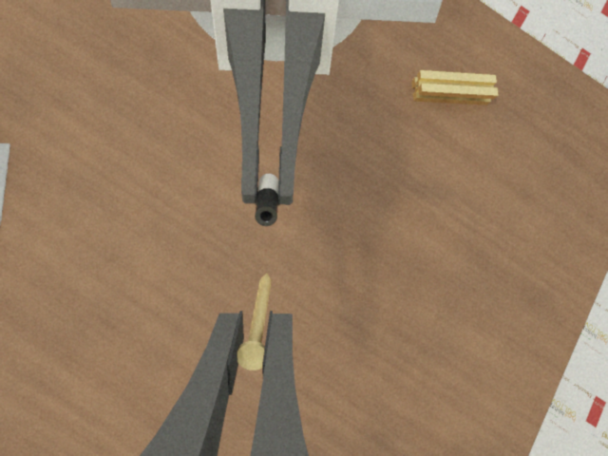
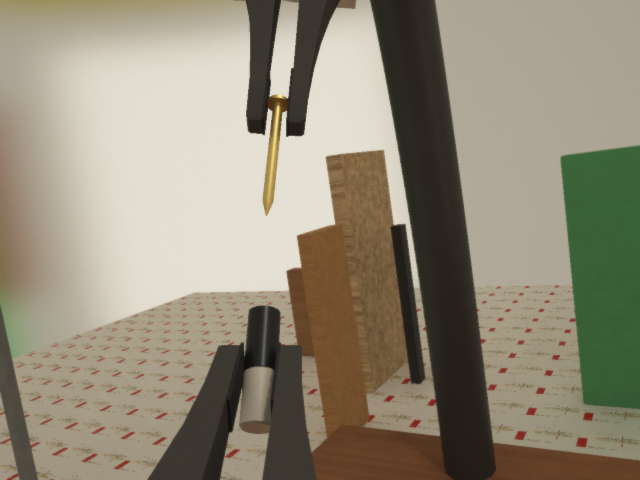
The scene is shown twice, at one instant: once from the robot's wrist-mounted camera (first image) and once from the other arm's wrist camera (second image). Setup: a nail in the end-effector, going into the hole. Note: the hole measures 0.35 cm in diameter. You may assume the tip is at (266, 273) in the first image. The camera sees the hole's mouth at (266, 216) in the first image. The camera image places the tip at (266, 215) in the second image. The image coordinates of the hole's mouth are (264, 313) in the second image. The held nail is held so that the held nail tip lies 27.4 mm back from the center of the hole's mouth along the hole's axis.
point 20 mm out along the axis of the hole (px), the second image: (269, 236)
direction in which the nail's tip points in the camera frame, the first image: [0.02, -0.38, 0.93]
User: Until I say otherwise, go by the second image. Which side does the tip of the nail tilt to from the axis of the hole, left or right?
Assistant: left
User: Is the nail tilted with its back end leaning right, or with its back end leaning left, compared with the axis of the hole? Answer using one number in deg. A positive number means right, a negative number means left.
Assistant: 2
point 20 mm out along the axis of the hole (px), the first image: (263, 252)
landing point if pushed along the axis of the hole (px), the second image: (259, 317)
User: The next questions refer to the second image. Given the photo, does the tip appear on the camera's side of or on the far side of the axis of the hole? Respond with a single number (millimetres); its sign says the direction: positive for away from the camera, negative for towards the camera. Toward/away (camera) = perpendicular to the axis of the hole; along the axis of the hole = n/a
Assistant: 1.8
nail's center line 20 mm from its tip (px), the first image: (259, 315)
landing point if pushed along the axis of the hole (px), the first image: (270, 221)
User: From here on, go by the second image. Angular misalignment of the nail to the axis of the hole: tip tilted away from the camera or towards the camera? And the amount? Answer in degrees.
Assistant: 8 degrees away
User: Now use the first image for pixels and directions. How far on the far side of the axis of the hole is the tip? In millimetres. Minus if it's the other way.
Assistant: 1.6
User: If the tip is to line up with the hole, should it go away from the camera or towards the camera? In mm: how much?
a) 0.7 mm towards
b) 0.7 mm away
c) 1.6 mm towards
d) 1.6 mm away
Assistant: c
